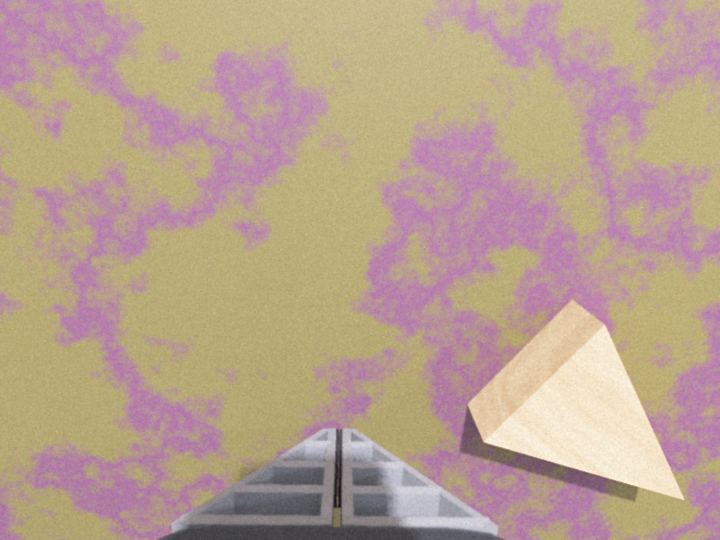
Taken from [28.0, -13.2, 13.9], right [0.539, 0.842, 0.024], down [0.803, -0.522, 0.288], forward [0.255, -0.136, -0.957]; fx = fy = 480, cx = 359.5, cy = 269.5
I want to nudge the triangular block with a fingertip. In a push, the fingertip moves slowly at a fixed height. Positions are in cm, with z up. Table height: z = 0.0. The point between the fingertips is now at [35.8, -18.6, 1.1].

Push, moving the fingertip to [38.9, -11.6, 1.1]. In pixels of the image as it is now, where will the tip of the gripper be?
[580, 406]

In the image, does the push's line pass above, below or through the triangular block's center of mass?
Through it

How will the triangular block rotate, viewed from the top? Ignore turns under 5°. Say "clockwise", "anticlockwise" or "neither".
neither
